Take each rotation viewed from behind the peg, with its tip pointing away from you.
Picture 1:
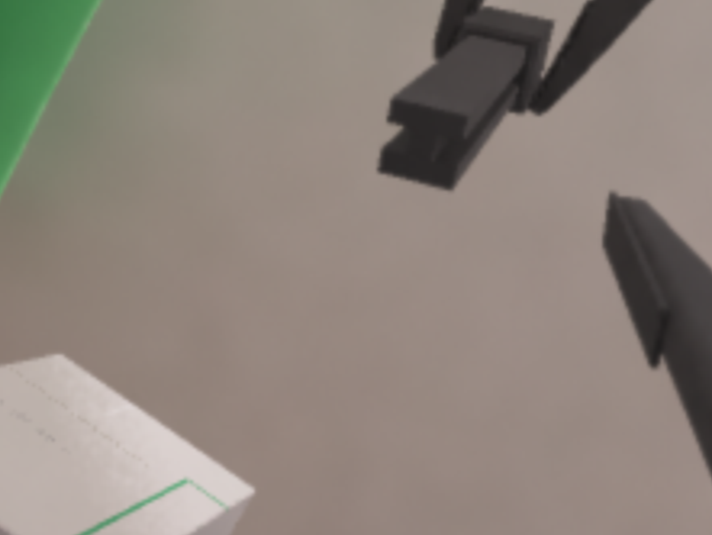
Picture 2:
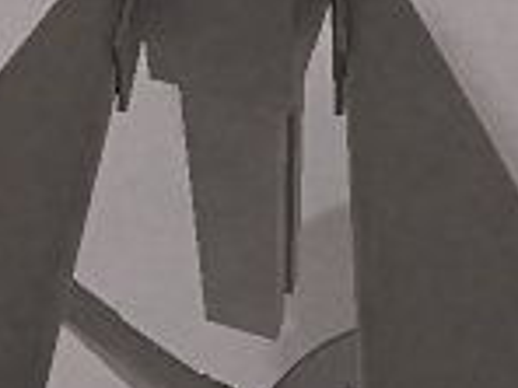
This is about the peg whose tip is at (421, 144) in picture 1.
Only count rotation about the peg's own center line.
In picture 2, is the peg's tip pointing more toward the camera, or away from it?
Away
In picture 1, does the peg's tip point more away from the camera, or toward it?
Toward
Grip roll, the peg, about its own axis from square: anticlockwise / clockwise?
Clockwise
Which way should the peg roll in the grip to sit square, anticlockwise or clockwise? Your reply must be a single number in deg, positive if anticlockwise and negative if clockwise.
+16
